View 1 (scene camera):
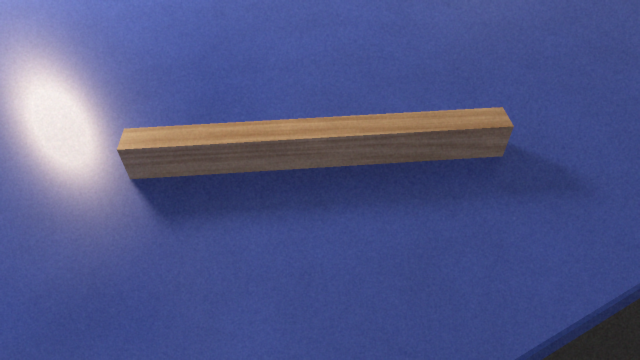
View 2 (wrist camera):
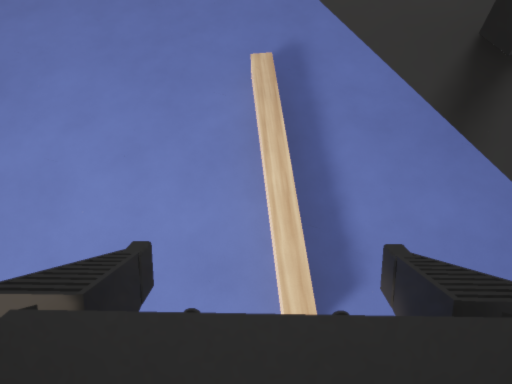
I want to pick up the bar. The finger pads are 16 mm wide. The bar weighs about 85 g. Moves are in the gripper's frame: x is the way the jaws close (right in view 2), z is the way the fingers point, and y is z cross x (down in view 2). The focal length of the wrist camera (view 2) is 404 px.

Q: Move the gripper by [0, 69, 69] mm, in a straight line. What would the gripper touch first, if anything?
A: Nothing

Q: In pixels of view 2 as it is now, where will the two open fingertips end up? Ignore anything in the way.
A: [191, 327] and [340, 329]
